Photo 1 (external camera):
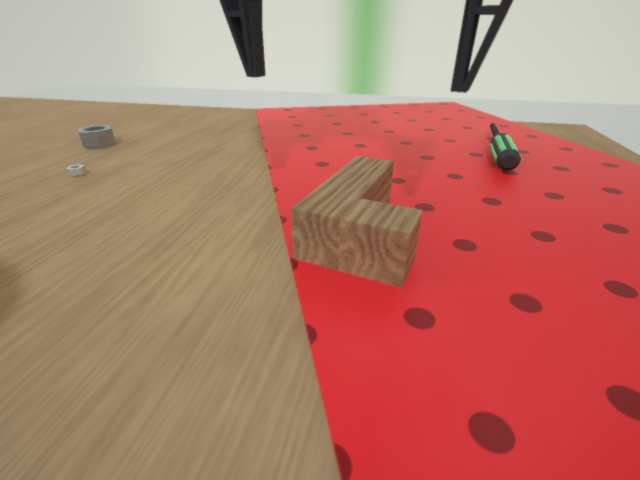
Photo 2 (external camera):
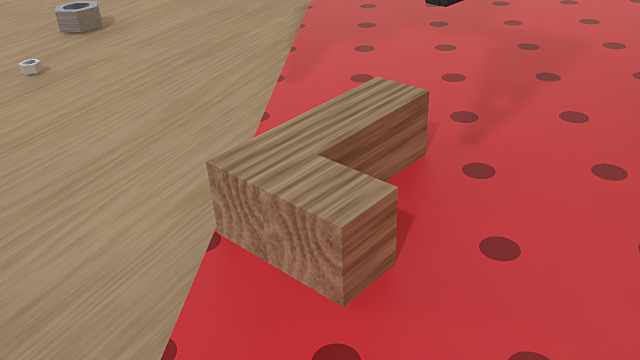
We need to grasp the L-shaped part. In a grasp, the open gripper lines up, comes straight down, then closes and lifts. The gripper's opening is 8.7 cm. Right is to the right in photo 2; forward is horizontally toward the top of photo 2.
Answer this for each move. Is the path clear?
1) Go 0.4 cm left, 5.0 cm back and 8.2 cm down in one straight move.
No.
